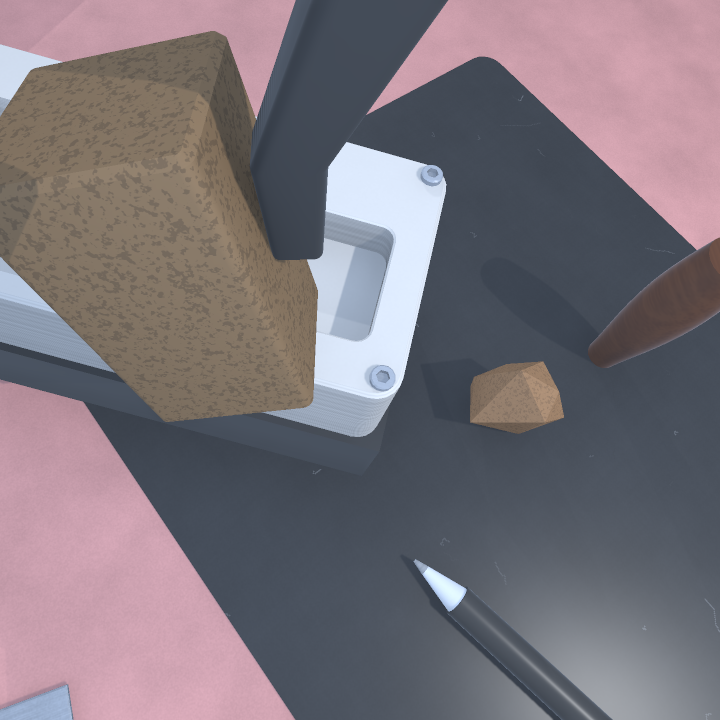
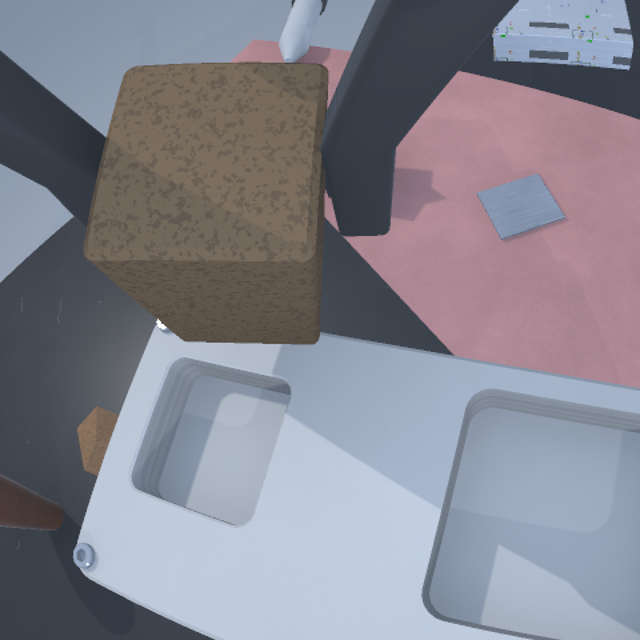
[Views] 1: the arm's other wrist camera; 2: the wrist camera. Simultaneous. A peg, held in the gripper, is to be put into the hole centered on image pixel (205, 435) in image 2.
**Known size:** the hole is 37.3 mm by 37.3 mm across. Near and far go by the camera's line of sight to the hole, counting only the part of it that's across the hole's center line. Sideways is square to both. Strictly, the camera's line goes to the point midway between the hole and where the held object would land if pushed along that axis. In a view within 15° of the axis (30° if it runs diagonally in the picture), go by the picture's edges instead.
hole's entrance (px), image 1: (317, 266)
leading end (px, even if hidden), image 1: (245, 353)
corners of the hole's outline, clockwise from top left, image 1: (272, 195), (396, 229), (367, 343), (230, 306)
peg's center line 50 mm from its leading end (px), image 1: (126, 156)
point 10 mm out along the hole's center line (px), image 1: (319, 245)
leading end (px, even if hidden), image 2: (252, 275)
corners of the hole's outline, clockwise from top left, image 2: (174, 354), (294, 380), (247, 529), (126, 485)
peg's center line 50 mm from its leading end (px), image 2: (215, 174)
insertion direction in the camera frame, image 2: [0.12, 0.42, 0.90]
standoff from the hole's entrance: 17.0 mm
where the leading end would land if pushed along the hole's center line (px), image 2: (277, 309)
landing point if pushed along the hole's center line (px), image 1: (250, 378)
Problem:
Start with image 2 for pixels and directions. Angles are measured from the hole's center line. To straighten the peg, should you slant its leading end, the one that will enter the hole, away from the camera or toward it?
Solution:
toward
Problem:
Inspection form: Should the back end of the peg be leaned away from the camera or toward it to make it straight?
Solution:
The back end should be leaned 22° away from the camera.
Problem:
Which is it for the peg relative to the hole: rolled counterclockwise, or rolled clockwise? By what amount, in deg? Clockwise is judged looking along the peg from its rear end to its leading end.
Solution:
counterclockwise, 15°
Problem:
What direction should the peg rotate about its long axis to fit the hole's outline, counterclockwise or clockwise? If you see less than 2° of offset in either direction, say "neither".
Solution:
clockwise
